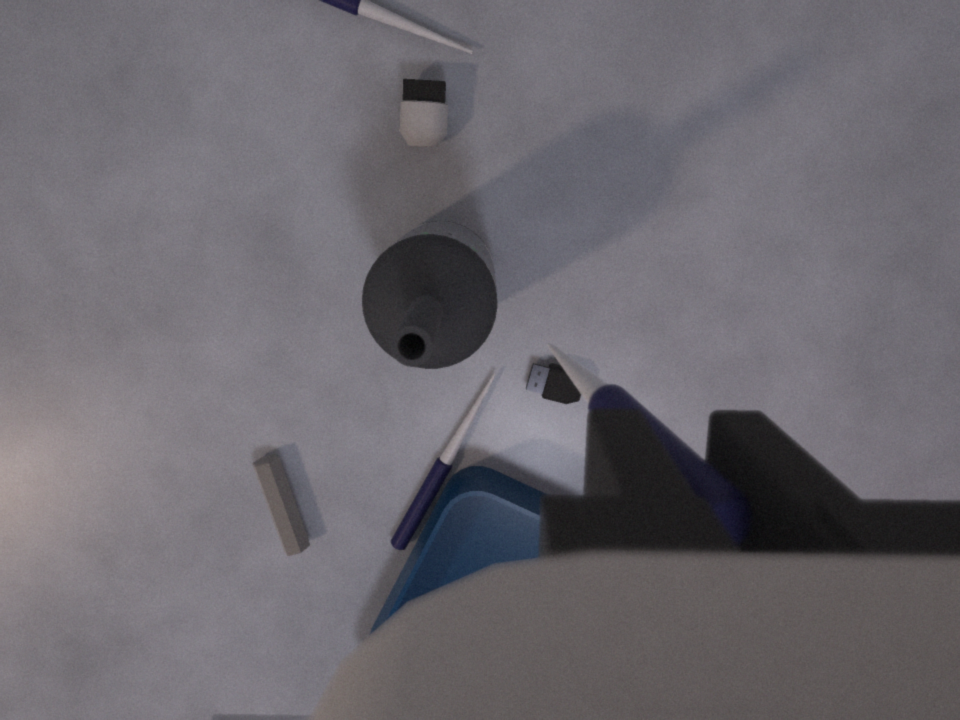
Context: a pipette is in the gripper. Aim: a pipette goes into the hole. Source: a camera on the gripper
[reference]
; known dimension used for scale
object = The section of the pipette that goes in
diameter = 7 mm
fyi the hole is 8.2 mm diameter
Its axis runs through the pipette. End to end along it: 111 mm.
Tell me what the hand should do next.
Tilt the pipette's back end 8.4 degrees left, pivoting on its tip. Move the pipette 40.3 mm left and 2.1 mm down in the image. Then slide it straight in.
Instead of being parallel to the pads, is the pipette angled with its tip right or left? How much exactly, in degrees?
Left, 8.4 degrees
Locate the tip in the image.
(549, 345)
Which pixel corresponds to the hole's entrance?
(411, 346)
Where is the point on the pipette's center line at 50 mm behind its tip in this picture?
(601, 397)
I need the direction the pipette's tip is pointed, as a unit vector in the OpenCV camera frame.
[-0.14, -0.25, 0.96]
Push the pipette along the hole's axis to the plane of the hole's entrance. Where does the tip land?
(547, 339)
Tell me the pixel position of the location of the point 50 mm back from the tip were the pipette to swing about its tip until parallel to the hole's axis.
(569, 396)
